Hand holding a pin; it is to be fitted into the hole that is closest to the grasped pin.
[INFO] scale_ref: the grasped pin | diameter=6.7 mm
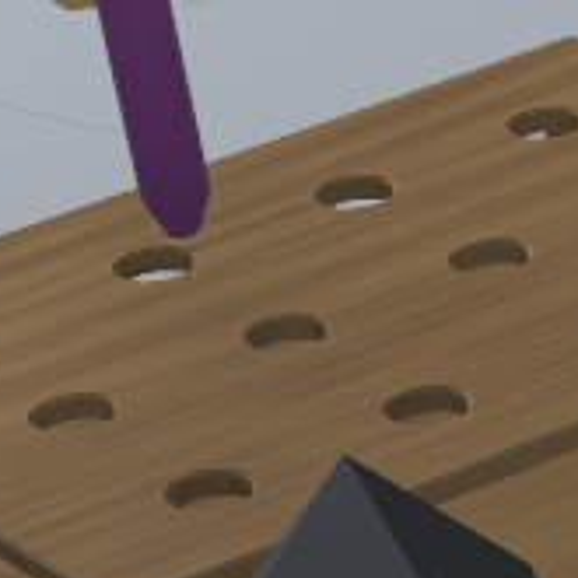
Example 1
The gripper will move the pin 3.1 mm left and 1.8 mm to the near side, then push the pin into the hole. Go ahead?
No. Tilt the pin's back end 3° right and 8° to the far side, pivoting on its tip. Then make that move, and push it straight in.
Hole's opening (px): x=155, y=263
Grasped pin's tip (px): x=183, y=228
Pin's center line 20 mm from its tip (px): x=142, y=43
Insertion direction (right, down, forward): [0.06, 0.84, 0.54]
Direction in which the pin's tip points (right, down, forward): [0.07, 0.76, 0.65]
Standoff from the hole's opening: 2.3 mm
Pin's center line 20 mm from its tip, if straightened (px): x=150, y=29
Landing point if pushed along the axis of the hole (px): x=187, y=251
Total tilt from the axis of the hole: 8°
